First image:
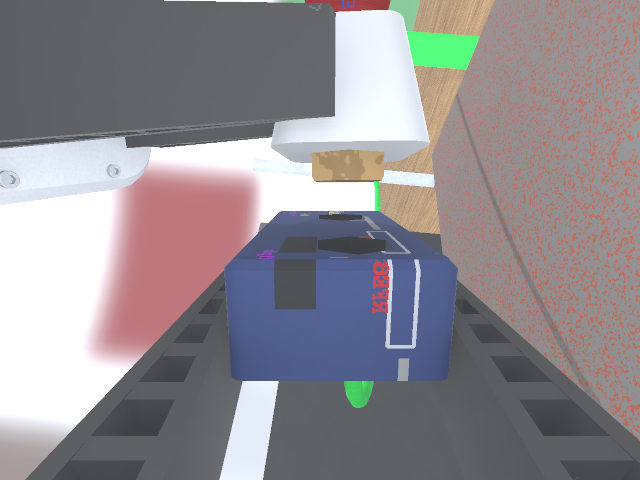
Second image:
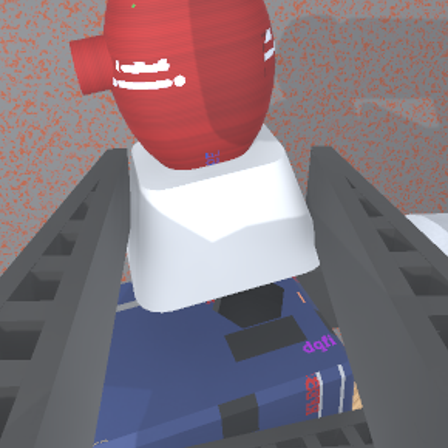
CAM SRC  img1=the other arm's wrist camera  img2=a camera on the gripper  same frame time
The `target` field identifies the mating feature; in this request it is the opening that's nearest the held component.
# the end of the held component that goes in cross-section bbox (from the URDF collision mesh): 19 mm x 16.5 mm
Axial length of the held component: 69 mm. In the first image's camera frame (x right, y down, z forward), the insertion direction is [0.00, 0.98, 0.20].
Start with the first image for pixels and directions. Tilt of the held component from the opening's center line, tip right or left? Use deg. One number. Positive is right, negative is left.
+0.9
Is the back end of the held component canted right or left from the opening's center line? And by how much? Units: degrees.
0.9 deg left
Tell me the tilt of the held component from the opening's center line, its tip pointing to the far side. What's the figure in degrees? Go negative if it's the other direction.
-3.8
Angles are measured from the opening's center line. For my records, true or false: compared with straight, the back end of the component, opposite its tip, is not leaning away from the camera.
False
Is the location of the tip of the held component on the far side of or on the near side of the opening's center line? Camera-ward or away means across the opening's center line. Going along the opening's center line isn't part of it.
far side
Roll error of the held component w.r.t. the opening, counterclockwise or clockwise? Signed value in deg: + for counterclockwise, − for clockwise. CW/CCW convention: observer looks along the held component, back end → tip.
-3.6
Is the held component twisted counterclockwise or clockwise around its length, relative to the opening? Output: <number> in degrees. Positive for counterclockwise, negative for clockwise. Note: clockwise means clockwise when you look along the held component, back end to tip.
-3.6
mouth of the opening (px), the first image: [353, 244]
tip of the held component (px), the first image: [347, 181]
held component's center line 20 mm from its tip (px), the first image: [347, 95]
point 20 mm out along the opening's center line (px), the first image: [355, 156]
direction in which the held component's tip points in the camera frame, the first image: [0.01, 0.99, 0.14]
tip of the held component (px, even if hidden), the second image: [222, 264]
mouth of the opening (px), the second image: [248, 298]
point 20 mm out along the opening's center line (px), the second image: [246, 235]
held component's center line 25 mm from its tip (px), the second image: [208, 174]
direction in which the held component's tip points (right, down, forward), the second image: [0.14, 0.86, 0.50]
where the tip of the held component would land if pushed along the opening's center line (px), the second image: [225, 309]
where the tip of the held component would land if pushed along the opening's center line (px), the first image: [346, 238]
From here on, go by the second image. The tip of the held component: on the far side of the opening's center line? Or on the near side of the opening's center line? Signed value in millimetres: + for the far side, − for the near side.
-3.2
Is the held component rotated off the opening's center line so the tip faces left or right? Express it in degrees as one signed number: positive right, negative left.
+3.5
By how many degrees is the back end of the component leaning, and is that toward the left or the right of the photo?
3.5°, toward the left.
